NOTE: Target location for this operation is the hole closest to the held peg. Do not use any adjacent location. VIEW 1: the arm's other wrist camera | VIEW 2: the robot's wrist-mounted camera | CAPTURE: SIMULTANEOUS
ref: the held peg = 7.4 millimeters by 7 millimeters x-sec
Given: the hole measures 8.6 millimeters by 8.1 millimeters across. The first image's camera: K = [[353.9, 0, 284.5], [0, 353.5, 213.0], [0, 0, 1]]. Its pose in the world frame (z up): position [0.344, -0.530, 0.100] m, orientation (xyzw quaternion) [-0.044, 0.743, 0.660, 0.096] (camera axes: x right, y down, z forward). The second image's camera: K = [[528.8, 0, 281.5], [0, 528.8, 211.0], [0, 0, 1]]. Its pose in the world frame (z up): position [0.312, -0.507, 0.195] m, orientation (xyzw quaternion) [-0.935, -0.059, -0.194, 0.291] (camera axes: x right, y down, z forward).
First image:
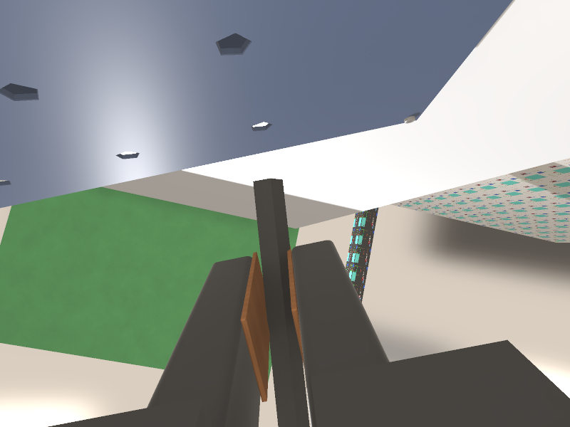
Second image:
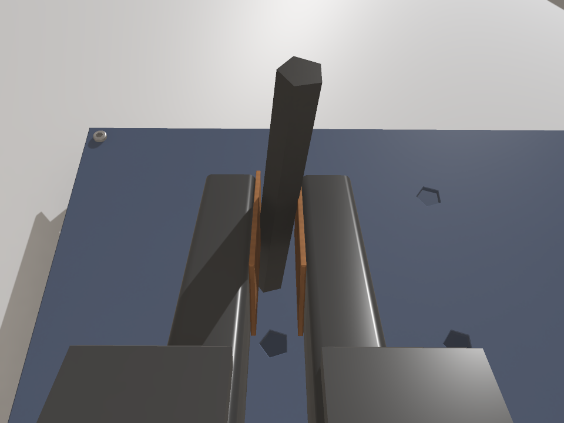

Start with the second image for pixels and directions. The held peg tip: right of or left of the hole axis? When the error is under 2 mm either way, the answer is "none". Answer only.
none
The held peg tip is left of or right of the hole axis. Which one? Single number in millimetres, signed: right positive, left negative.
-1
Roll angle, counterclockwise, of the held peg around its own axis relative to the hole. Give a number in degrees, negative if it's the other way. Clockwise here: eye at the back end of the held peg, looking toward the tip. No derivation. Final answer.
0
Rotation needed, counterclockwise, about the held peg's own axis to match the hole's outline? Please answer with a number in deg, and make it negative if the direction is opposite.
0
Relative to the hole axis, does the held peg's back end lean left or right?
right
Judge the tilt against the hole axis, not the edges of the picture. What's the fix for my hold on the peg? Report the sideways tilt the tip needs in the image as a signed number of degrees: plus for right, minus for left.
5°
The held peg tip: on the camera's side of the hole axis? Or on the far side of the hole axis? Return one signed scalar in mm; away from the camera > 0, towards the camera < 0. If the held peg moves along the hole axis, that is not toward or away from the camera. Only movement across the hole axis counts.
4
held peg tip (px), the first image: (266, 181)
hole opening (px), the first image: (233, 45)
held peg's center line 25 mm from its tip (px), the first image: (277, 283)
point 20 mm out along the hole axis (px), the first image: (247, 120)
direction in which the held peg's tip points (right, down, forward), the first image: [-0.11, -0.99, 0.08]
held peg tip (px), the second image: (268, 279)
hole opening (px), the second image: (274, 343)
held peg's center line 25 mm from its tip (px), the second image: (277, 221)
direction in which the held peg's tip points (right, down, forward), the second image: [-0.10, 0.60, 0.79]
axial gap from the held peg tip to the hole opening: 35 mm
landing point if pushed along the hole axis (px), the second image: (269, 332)
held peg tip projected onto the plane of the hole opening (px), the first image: (241, 52)
